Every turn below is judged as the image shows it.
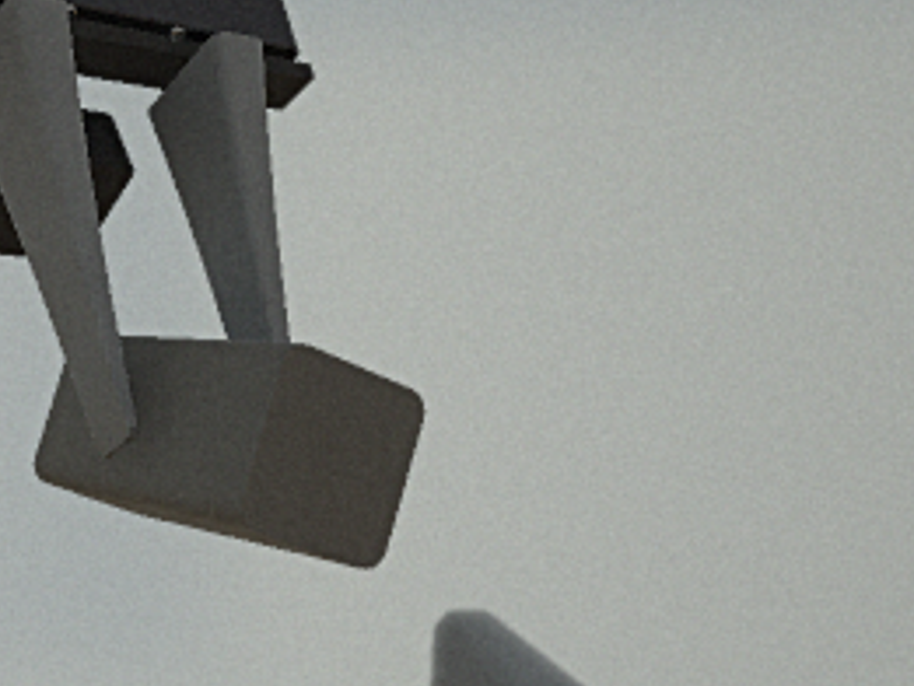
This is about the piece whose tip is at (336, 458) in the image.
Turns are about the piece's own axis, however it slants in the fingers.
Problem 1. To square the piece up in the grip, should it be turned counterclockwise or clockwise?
counterclockwise
